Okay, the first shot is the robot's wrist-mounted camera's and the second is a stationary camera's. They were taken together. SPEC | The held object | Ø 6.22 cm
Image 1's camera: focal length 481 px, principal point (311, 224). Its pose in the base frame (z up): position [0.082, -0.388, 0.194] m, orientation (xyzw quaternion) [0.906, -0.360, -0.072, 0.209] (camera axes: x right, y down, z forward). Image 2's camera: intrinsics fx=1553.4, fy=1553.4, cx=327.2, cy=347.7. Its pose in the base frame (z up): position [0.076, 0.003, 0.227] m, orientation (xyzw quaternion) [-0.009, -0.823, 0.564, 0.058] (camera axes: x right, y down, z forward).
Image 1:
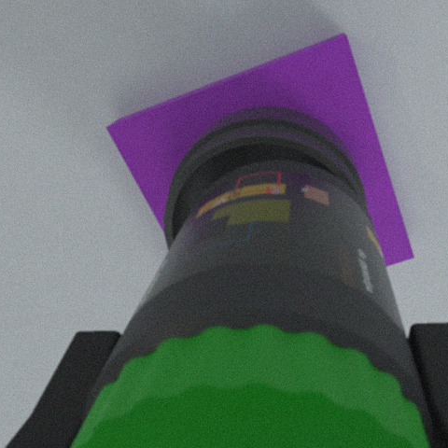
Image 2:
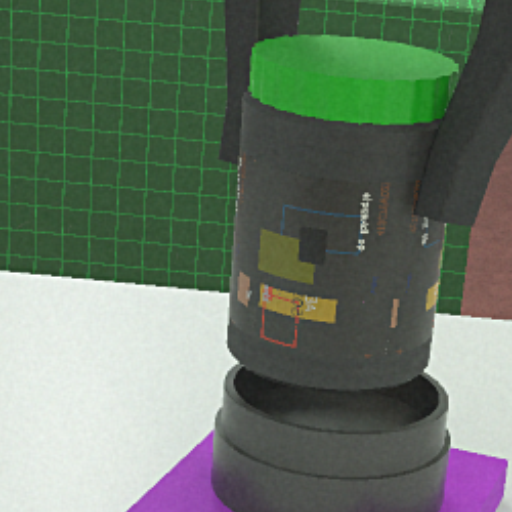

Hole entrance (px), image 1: (265, 234)
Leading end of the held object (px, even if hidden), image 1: (281, 250)
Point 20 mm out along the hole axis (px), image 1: (261, 263)
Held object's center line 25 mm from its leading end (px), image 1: (276, 292)
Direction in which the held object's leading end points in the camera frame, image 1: [-0.01, -0.42, 0.91]
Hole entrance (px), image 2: (336, 388)
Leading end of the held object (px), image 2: (327, 354)
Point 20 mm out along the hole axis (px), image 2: (342, 326)
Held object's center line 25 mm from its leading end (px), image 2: (334, 277)
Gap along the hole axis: 9.0 mm
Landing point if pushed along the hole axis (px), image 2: (325, 381)
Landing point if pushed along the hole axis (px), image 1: (282, 237)

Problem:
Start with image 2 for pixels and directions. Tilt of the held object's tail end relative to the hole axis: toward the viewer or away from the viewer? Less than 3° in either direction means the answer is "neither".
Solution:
neither

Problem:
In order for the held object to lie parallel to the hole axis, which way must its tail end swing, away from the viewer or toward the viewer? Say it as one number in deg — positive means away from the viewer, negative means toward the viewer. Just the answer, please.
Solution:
1

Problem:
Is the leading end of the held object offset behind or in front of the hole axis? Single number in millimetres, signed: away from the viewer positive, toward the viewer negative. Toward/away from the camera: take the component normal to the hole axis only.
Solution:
4.4

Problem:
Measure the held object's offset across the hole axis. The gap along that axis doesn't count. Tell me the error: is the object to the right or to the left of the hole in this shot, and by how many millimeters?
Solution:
To the left, 3.7 millimeters

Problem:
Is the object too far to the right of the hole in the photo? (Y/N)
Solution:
N
